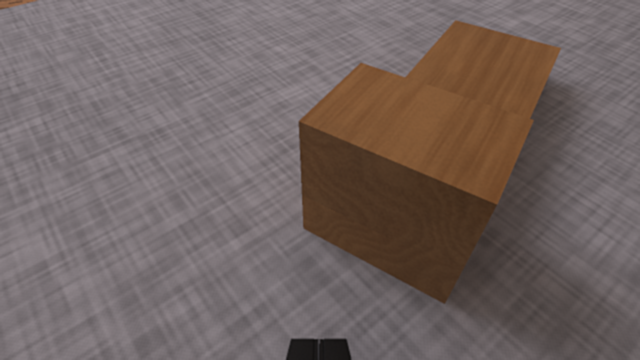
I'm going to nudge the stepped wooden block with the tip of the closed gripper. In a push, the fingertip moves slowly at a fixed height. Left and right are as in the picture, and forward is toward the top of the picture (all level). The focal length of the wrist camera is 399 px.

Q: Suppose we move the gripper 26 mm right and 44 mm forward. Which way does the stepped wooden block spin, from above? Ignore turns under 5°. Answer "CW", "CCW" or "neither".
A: neither

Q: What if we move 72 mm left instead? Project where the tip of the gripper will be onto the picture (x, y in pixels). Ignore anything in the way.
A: (30, 358)
